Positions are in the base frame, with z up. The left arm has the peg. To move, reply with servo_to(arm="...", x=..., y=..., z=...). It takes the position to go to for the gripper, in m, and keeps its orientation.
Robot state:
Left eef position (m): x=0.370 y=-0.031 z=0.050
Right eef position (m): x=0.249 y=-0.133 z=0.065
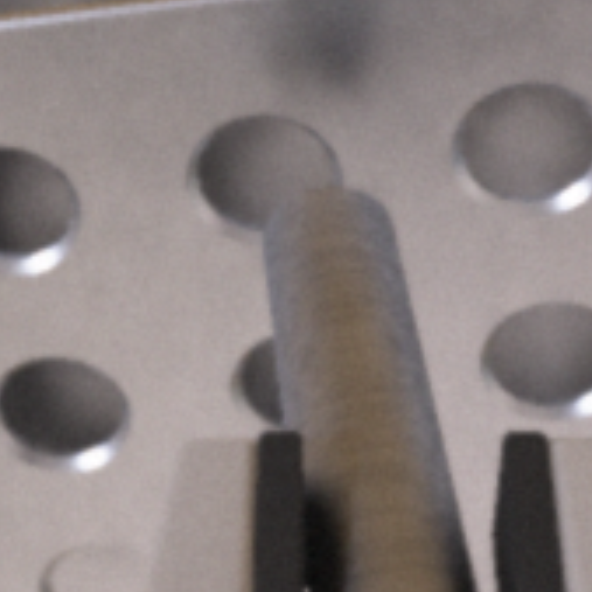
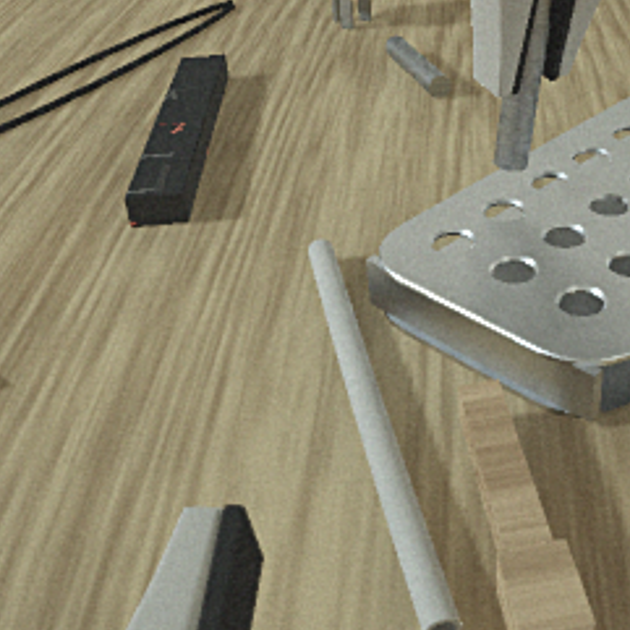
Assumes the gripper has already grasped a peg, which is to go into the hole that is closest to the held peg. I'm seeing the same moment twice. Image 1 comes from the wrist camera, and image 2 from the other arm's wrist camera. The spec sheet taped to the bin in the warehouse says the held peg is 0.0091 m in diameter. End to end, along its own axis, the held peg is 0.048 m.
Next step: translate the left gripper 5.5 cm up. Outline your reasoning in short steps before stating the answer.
Now at x=0.370 y=-0.031 z=0.050
Move by x=0.000 y=0.000 z=0.055
x: 0.370 + 0.000 = 0.370
y: -0.031 + 0.000 = -0.031
z: 0.050 + 0.055 = 0.105
Final answer: servo_to(arm="left", x=0.370, y=-0.031, z=0.105)
